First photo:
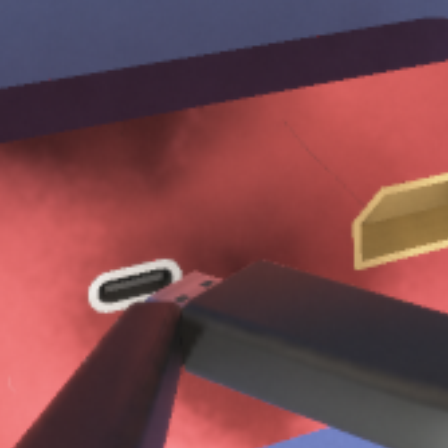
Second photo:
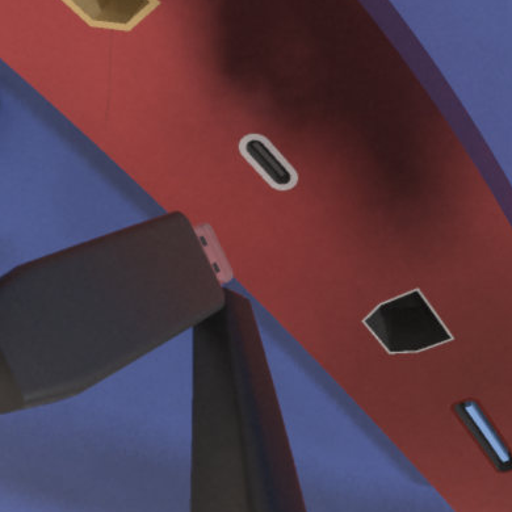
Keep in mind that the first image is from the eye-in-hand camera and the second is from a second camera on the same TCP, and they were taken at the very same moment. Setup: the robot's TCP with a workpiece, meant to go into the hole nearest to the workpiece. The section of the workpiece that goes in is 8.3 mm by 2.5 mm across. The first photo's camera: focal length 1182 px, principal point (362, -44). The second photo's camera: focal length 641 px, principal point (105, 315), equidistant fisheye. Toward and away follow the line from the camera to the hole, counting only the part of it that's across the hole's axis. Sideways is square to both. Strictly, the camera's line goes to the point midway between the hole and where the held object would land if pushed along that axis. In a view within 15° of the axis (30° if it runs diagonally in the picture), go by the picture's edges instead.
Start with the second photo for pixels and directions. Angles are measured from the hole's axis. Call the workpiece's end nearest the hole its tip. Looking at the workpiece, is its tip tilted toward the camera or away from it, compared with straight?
away

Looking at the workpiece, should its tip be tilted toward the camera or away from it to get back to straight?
toward

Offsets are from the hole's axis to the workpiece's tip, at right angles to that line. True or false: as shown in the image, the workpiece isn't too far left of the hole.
False

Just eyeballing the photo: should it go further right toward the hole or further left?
It should go further right.

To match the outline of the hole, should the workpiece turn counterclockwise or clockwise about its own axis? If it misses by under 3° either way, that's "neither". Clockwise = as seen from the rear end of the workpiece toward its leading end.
neither

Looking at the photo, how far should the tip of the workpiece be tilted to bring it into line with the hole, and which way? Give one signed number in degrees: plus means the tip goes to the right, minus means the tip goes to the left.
-24°

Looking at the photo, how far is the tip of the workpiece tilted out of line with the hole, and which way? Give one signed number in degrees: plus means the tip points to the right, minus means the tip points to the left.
24°

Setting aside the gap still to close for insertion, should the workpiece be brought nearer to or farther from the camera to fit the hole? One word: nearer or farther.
nearer

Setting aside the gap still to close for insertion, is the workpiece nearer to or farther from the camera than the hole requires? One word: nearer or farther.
farther

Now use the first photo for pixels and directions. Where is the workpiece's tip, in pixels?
(170, 294)

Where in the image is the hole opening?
(135, 285)

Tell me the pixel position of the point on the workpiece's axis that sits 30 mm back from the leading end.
(430, 381)

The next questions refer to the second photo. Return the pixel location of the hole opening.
(268, 162)

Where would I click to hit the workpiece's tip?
(215, 251)

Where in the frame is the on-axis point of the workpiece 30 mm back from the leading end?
(52, 327)

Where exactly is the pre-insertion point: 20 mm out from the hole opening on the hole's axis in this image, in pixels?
(246, 255)

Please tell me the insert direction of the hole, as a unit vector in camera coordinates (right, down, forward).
[0.32, -0.72, 0.61]

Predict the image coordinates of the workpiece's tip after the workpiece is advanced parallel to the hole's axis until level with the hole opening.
(236, 181)

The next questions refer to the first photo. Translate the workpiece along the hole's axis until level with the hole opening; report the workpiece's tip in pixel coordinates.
(131, 233)
